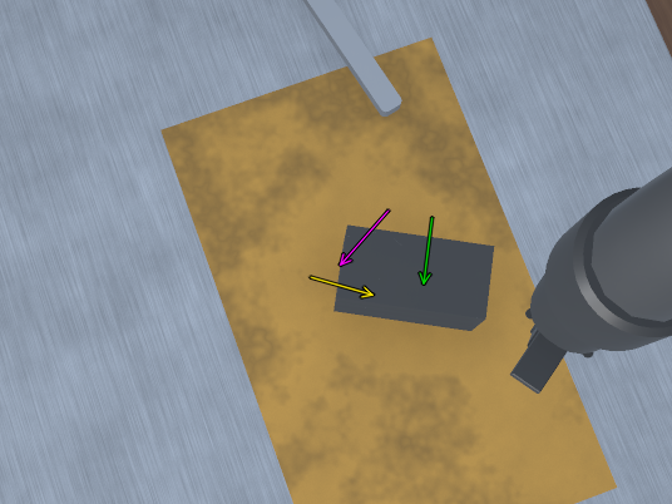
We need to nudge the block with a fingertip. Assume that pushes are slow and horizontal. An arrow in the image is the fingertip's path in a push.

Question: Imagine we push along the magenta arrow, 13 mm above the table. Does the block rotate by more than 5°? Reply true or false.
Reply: true
